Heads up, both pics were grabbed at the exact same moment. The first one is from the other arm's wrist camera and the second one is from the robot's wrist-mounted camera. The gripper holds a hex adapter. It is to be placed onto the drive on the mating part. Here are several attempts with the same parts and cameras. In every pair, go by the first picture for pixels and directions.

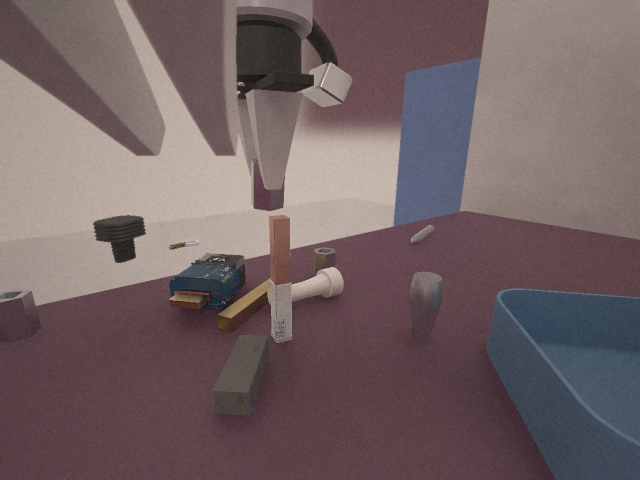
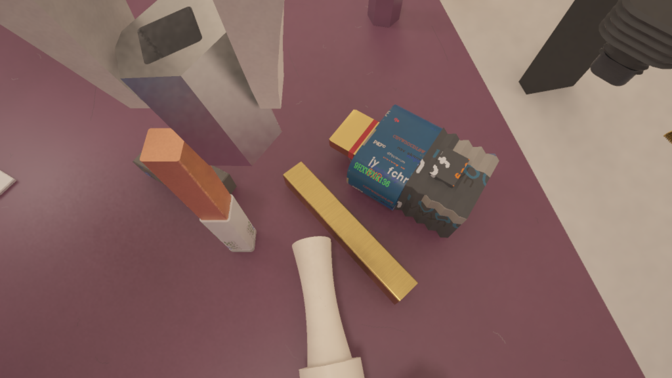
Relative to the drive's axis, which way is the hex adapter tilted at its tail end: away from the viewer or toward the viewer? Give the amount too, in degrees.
9.1 deg toward
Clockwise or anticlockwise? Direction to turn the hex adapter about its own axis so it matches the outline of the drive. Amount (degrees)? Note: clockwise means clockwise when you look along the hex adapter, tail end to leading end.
23.6 deg clockwise
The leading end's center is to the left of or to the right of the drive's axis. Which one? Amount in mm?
9.1 mm left

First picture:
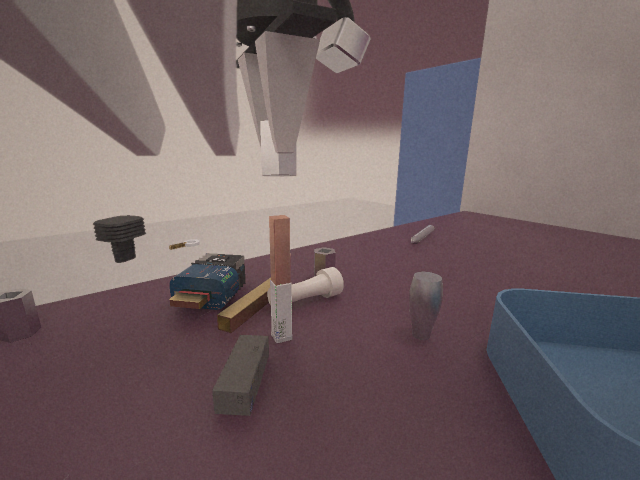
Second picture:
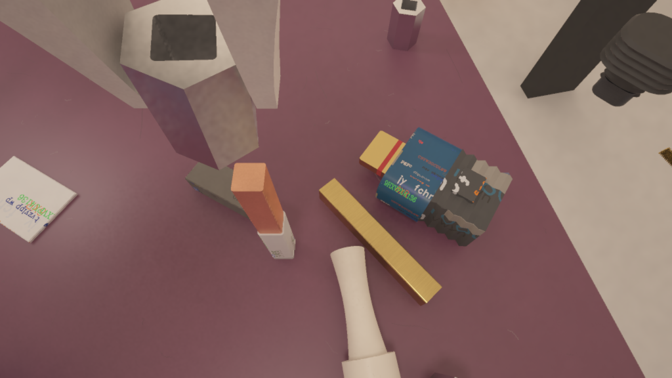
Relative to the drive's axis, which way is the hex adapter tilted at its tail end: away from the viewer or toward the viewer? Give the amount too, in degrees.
7.5 deg away
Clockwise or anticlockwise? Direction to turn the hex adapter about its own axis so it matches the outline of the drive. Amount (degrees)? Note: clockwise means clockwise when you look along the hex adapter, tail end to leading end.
9.1 deg clockwise
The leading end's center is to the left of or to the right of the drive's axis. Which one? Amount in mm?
1.0 mm right

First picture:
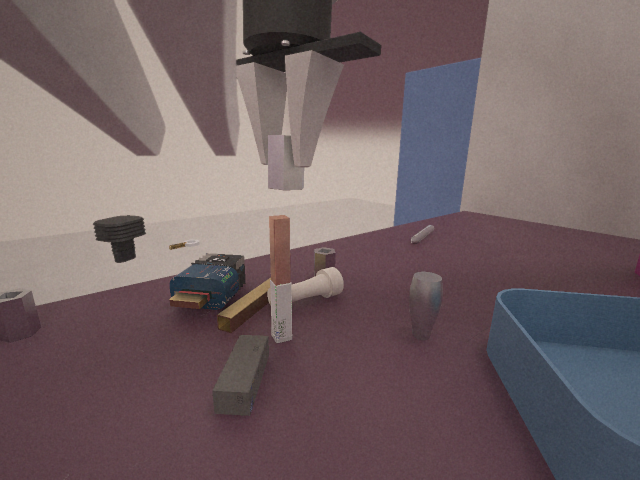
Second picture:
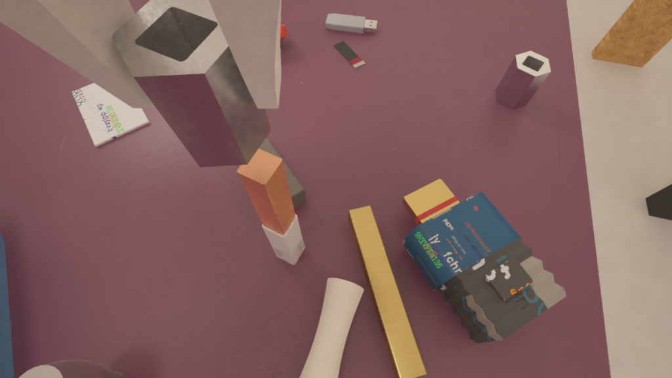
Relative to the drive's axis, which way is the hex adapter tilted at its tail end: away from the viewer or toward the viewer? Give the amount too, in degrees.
1.6 deg away
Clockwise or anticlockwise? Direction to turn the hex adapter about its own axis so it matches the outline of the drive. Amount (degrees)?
0.9 deg clockwise
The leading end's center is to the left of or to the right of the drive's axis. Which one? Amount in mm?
5.6 mm right

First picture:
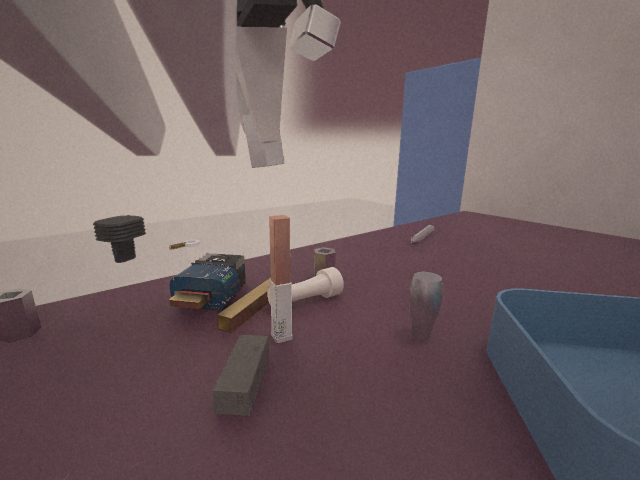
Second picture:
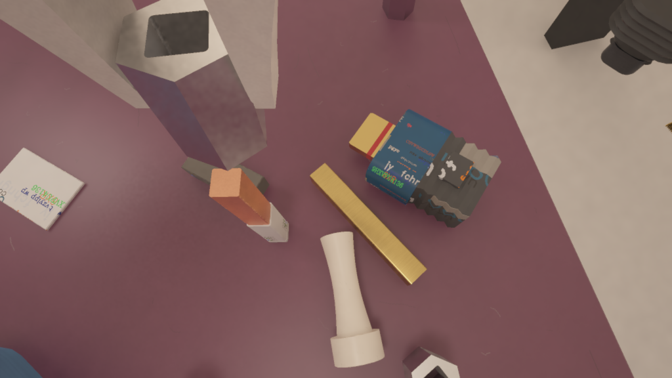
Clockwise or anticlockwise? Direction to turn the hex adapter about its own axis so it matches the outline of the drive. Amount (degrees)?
8.8 deg clockwise
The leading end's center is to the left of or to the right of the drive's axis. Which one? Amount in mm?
6.8 mm left

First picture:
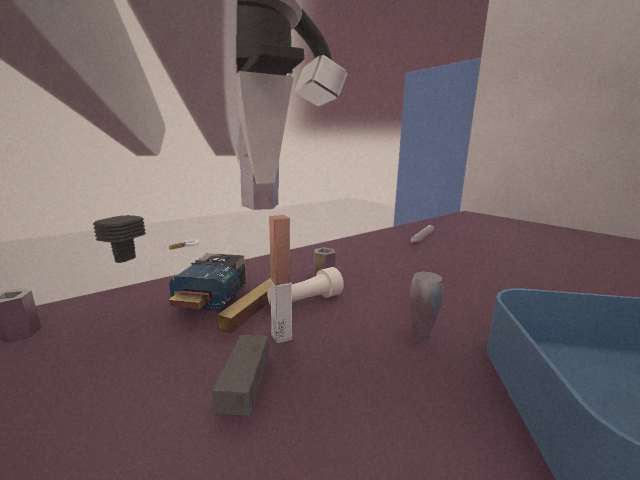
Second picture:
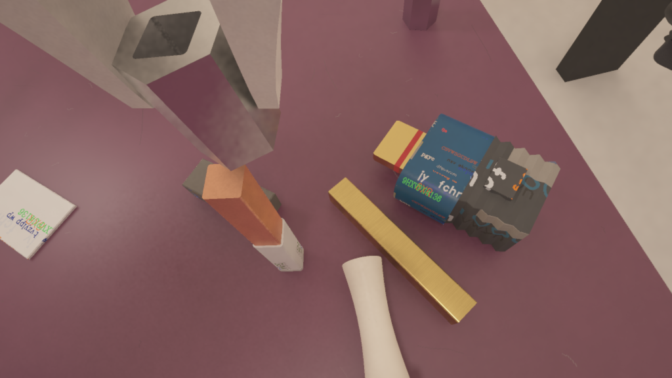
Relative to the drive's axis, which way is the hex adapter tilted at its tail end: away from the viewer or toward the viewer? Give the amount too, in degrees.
5.2 deg toward
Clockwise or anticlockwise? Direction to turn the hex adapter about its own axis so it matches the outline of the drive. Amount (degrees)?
5.7 deg anticlockwise
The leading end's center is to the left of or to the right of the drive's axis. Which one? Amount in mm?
13.7 mm left

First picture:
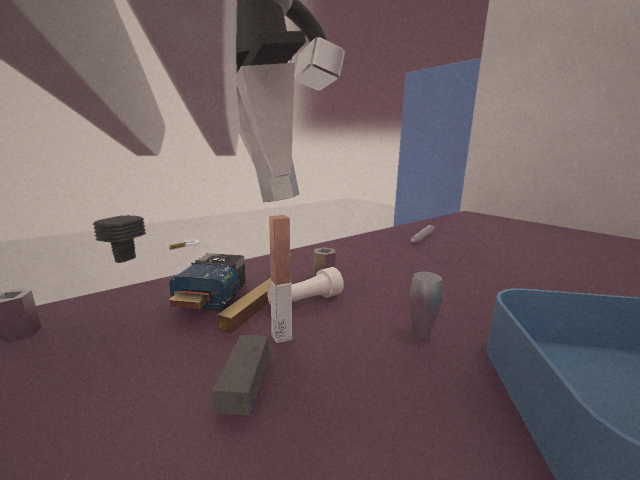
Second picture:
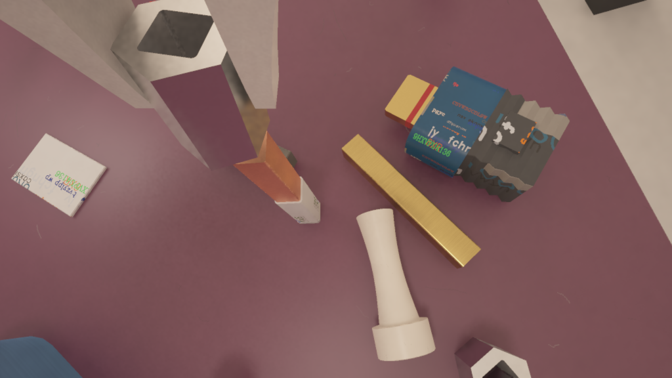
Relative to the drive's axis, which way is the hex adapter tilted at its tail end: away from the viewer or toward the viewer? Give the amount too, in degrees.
4.5 deg away
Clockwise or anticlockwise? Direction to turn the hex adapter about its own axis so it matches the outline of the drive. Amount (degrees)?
10.5 deg anticlockwise
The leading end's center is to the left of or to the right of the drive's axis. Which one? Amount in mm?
2.1 mm right
